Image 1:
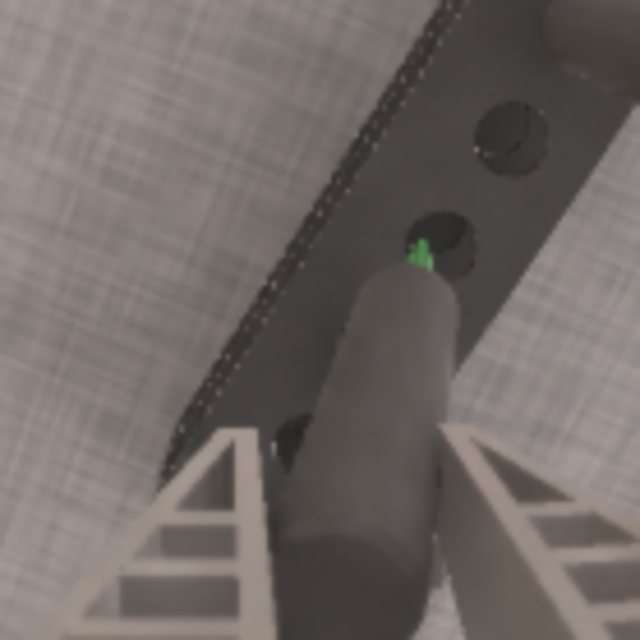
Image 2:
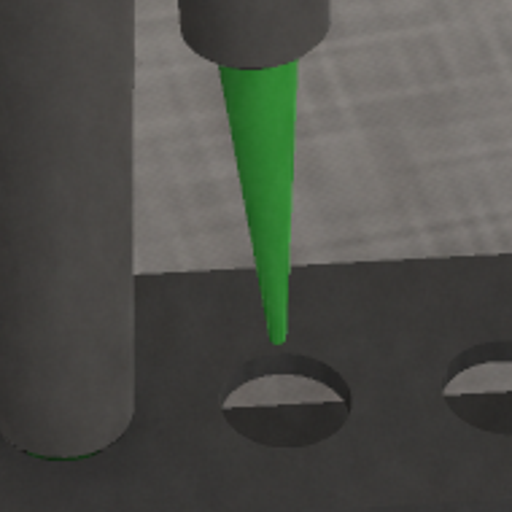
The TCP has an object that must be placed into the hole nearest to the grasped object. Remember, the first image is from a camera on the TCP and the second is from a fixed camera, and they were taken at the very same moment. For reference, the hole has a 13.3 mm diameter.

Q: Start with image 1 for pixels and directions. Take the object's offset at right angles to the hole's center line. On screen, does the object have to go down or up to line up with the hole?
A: Down
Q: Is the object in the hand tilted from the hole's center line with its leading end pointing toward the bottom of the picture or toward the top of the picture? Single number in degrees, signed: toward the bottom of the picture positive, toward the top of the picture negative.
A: 0
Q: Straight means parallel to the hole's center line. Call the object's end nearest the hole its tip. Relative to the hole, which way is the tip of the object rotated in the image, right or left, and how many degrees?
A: Right, 7 degrees
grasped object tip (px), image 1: (422, 244)
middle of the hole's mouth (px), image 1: (441, 247)
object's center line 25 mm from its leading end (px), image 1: (413, 285)
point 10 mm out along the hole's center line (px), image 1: (447, 262)
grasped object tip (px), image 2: (277, 339)
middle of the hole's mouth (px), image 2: (285, 400)
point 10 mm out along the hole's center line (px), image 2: (288, 329)
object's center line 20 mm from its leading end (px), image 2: (266, 179)
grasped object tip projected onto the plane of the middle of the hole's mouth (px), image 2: (276, 371)
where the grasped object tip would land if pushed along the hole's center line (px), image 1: (420, 237)
